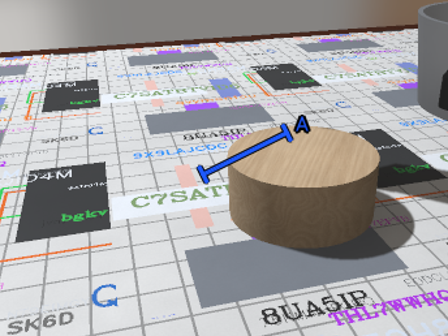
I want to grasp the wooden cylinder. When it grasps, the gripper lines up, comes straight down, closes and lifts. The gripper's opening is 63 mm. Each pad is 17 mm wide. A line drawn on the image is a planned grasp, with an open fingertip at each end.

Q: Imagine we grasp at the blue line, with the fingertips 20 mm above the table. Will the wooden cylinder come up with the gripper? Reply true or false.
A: false
